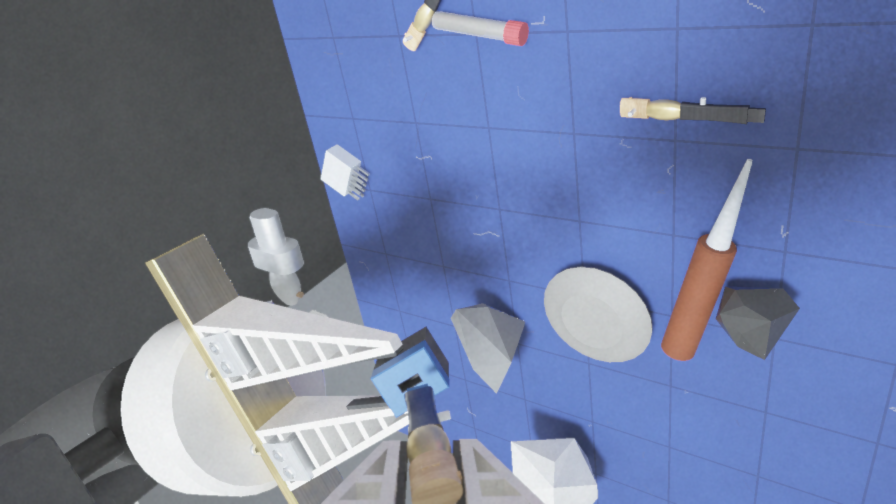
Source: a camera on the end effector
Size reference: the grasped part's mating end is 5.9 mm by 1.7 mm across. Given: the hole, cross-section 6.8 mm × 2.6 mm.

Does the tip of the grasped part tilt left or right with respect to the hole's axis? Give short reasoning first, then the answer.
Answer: Tip at [418, 388]
50 mm back along its center line: [431, 464]
If it were straight, that would be at [408, 478]
The difference has a component of 21.1 px right
At about 5.0 px/mm, that's 21.1 / 5.0 = 4.2 mm
Its rear end leans asin(4.2 / 50) = 5° that way, so its tip points left
=> left

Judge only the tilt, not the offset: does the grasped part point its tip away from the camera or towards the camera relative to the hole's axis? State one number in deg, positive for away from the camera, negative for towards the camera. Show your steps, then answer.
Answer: If it were straight, the grasped part would be seen about 21° from end-on
It's seen about 18° from end-on
Its rear end leans 21 - 18 = 3° towards the camera, so its tip points away from the camera
=> +3

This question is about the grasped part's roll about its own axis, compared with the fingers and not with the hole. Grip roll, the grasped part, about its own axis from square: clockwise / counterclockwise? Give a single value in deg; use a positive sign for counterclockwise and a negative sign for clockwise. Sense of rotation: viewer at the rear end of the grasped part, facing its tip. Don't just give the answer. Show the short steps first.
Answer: Across its tip, its midline runs from [407, 391] to [428, 385]
Square in the fingers, that would run from [407, 389] to [428, 388]
So it's rolled about 14° counterclockwise
=> +14

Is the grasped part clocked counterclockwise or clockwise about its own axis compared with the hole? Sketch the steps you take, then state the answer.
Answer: Across its tip, its midline runs from [407, 391] to [428, 385]
Matched to the hole, that would run from [408, 394] to [427, 383]
So it's rolled about 17° clockwise
=> clockwise

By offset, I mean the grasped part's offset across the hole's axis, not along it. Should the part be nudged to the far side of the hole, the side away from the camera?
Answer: Yes

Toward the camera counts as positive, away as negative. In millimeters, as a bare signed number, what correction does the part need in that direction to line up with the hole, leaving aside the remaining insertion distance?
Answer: -2.1

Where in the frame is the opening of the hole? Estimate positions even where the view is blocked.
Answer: [410, 383]

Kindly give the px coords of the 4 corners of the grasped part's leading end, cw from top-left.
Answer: [406, 388], [427, 383], [429, 388], [408, 394]

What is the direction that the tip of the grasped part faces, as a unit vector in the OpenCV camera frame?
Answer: [-0.10, -0.09, 0.99]

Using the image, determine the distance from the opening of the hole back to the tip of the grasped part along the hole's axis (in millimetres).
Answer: 9.4 mm

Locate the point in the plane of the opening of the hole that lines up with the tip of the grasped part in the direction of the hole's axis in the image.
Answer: [419, 377]

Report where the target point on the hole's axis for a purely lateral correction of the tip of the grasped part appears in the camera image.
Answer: [408, 395]

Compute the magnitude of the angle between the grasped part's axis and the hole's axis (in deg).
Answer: 6 degrees
